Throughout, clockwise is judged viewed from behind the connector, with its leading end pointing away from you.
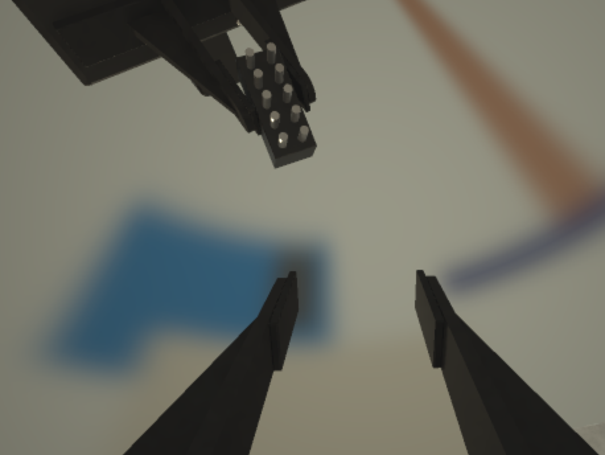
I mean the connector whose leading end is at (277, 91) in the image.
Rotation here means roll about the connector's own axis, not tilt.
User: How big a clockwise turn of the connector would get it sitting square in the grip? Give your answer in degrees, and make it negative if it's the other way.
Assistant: 9

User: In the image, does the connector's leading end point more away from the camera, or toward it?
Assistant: toward
